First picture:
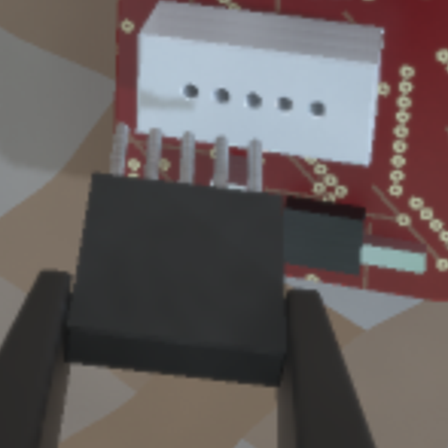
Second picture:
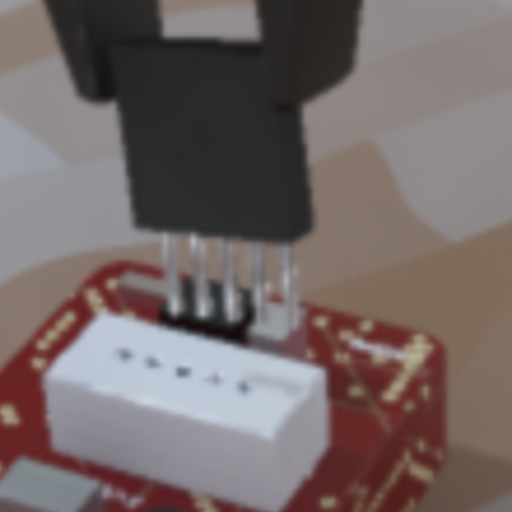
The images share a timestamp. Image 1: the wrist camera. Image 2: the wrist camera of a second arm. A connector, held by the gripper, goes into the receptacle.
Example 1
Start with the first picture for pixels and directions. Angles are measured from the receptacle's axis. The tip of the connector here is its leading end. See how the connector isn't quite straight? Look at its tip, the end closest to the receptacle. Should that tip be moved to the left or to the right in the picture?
Right
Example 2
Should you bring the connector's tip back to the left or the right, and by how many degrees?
The right, 13°
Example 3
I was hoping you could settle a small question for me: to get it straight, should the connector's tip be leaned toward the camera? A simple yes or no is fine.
No
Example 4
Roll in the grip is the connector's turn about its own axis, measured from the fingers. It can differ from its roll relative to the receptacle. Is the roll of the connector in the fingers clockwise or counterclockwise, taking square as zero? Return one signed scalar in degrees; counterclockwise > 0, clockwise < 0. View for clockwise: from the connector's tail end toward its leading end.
-3
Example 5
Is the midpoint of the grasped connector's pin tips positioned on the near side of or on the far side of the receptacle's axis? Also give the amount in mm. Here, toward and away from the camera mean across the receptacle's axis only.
2.9 mm to the far side
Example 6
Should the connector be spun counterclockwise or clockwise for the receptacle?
Counterclockwise
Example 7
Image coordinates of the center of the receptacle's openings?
(252,100)
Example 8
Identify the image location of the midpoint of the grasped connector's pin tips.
(188,136)
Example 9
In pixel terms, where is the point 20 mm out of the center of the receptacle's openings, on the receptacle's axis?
(218,198)
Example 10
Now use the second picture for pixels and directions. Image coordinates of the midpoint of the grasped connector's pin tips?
(234,318)
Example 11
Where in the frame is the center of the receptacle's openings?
(183,370)
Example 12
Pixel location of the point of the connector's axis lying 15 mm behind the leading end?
(216,173)
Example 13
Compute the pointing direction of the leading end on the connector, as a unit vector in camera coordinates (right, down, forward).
[0.13, 0.93, 0.33]
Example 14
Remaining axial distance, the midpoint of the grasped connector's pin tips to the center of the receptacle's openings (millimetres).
7.1 mm
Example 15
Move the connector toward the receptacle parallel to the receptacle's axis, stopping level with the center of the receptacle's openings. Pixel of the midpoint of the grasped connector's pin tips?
(238,375)
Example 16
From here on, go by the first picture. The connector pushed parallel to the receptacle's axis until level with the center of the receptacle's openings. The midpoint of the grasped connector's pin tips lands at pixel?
(202,105)
